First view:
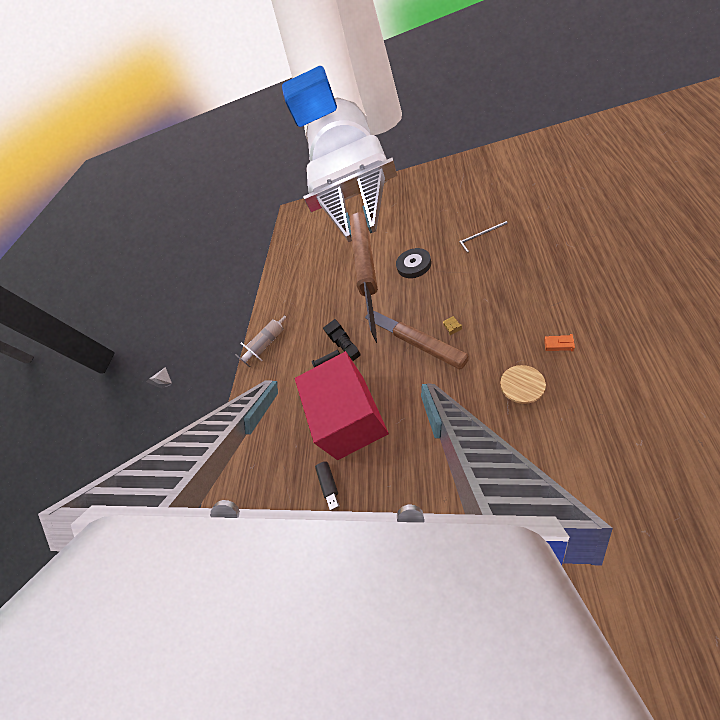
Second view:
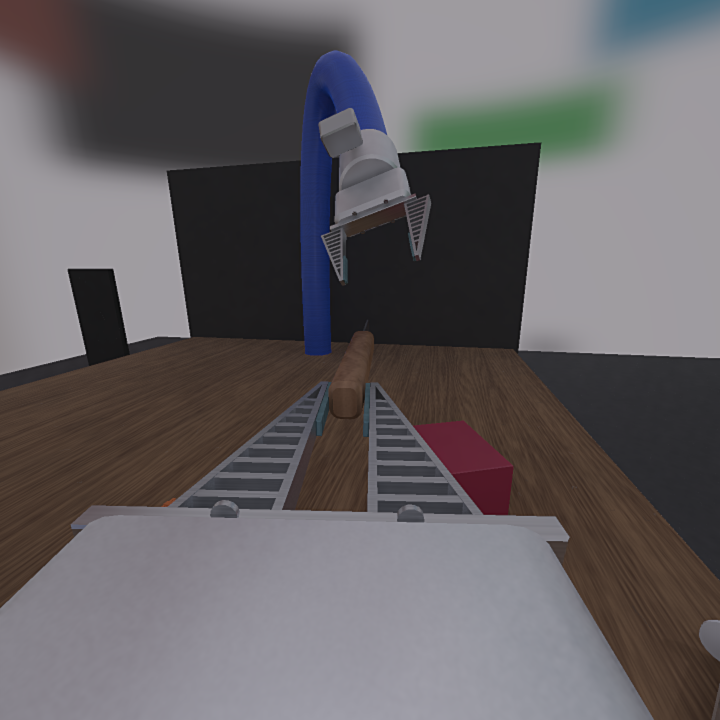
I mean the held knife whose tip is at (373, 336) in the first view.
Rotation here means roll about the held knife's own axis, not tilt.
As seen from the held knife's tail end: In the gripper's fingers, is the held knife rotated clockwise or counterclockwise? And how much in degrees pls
Counterclockwise, 1°
